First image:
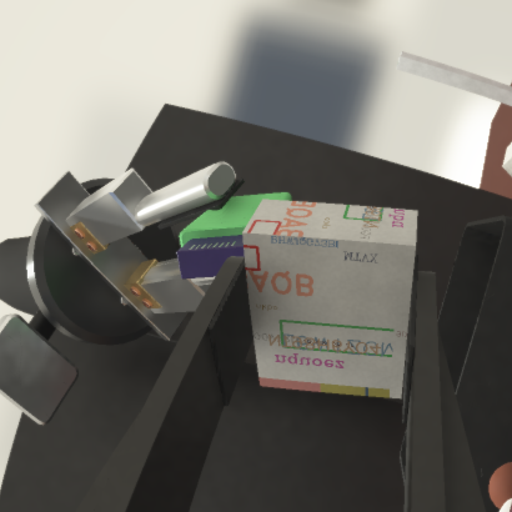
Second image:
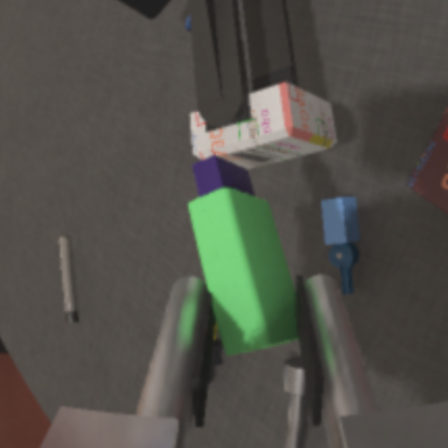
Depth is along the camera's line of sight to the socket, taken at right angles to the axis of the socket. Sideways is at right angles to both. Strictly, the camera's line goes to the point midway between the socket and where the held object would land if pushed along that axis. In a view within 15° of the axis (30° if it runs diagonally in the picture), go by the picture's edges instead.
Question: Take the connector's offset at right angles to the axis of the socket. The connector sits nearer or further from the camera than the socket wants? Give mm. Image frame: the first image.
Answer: Further, 20 mm.

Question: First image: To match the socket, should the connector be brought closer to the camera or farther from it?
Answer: Closer

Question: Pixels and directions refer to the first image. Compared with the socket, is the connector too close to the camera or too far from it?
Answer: Too far

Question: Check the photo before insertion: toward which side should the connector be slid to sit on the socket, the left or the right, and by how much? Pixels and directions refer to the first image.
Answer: The right, 25 mm

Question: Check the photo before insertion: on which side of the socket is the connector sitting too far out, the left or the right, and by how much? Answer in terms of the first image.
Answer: The left, 25 mm

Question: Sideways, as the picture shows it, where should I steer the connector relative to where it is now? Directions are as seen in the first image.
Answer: Further right

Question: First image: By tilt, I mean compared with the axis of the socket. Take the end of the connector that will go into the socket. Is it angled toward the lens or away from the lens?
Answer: Toward the lens
